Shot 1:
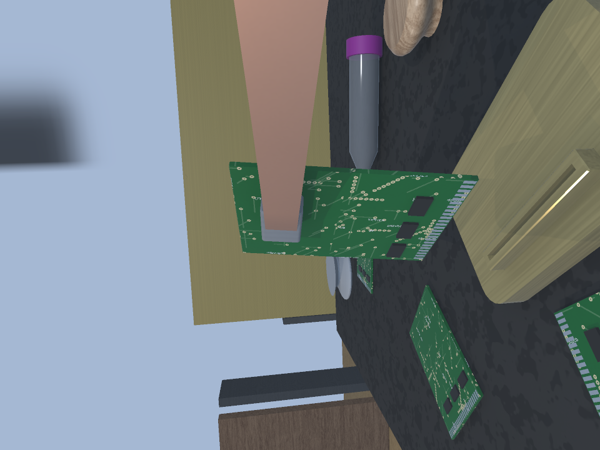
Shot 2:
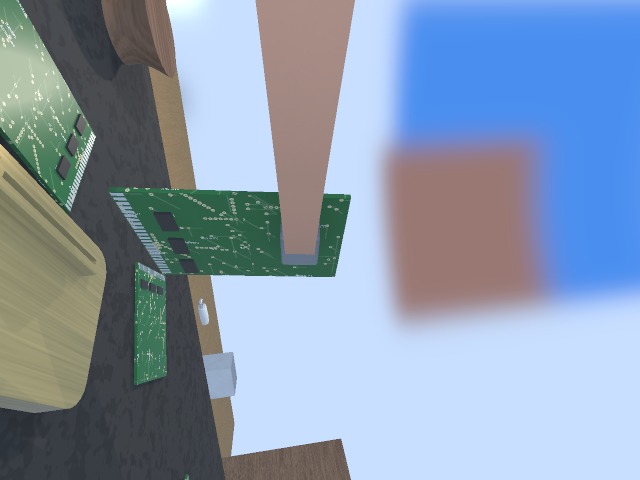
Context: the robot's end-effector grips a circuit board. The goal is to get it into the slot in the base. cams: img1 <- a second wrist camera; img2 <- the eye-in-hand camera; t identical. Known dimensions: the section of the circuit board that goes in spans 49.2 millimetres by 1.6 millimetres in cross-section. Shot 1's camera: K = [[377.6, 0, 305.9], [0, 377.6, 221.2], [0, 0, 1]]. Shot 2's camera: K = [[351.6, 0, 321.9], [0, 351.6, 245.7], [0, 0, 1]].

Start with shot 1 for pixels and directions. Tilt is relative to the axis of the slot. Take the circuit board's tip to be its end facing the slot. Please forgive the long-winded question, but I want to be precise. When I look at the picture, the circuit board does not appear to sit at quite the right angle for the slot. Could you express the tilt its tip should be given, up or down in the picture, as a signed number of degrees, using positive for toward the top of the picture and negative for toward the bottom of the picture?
+6°

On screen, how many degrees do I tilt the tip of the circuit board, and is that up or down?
6°, up

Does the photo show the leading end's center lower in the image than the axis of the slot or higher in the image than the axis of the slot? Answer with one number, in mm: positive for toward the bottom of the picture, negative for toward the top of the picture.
0.2

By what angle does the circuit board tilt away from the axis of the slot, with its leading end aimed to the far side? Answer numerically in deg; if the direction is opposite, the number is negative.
-4

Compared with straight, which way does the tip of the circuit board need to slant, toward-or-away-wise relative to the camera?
Away from the camera

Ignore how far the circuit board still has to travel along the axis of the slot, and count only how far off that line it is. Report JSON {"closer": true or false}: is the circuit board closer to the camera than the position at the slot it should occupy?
{"closer": false}

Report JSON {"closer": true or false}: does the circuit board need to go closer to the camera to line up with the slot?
{"closer": true}

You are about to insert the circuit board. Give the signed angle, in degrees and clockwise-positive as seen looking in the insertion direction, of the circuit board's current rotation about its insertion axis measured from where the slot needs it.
+2°

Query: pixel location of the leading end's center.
(445, 224)

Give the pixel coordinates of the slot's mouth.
(524, 219)

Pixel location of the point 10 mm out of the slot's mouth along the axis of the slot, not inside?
(495, 221)

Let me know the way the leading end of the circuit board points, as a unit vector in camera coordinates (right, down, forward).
[1.00, 0.05, 0.05]

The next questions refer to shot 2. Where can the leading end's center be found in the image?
(140, 238)

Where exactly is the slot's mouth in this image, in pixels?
(58, 226)

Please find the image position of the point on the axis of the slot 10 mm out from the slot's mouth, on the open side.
(91, 224)

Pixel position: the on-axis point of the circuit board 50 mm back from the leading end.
(287, 241)

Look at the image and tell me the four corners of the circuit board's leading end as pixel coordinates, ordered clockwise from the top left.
(109, 188), (162, 270), (161, 273), (107, 192)

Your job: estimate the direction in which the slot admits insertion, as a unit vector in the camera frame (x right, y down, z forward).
[-0.99, 0.09, -0.13]

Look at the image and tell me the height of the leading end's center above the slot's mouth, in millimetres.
23.6 mm

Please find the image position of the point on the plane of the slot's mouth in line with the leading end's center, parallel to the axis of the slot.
(65, 244)

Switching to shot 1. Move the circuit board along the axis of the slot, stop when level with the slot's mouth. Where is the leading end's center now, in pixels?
(511, 221)
